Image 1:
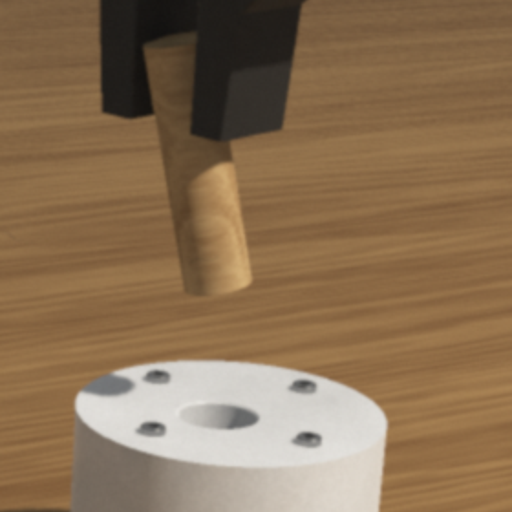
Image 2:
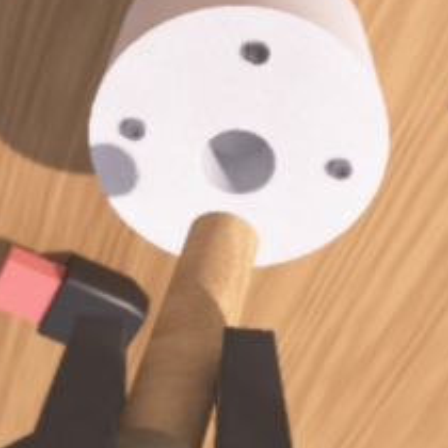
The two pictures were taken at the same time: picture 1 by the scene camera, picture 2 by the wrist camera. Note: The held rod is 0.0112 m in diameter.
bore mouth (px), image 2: (236, 163)
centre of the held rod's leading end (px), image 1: (217, 285)
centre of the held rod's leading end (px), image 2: (223, 238)
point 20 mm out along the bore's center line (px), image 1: (226, 300)
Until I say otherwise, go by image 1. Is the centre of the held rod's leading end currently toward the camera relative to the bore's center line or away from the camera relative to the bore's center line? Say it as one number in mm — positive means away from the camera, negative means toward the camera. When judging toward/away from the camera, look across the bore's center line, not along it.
0
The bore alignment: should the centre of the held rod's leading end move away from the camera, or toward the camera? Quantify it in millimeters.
0 mm
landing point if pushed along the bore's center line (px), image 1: (208, 413)
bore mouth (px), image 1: (217, 414)
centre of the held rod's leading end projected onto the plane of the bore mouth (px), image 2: (228, 165)
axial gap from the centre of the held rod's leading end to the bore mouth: 22 mm
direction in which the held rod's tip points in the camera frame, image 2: [0.19, -0.74, 0.65]
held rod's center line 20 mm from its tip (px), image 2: (193, 332)
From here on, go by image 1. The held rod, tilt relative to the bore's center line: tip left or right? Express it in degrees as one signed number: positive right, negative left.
+13
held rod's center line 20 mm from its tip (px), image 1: (198, 167)
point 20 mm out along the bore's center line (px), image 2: (233, 227)
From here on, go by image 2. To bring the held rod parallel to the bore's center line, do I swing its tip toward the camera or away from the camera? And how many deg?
away, 8°
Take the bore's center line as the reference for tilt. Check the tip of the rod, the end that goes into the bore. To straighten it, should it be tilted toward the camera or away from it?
Away from it
